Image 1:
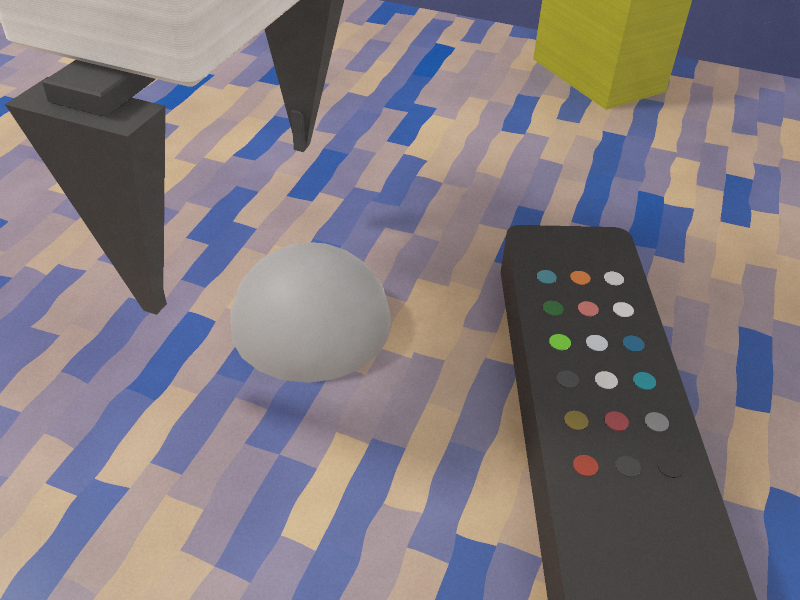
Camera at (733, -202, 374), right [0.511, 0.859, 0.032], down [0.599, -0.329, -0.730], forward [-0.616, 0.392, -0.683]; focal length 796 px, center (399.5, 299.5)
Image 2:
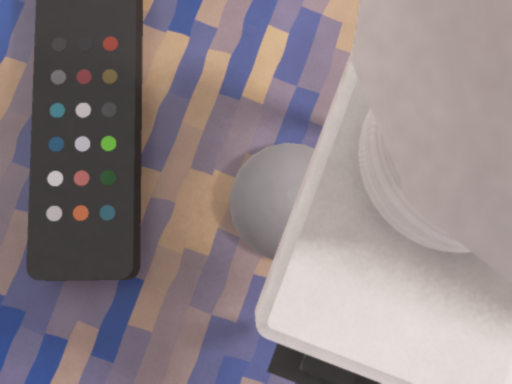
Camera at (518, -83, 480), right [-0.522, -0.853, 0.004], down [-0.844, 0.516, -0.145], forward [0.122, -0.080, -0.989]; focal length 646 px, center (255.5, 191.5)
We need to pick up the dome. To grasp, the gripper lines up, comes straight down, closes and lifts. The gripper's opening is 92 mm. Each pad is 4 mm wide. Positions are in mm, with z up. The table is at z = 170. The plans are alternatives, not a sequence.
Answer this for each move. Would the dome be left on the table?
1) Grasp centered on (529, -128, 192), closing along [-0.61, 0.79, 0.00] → Yes
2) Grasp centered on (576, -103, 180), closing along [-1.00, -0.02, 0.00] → Yes
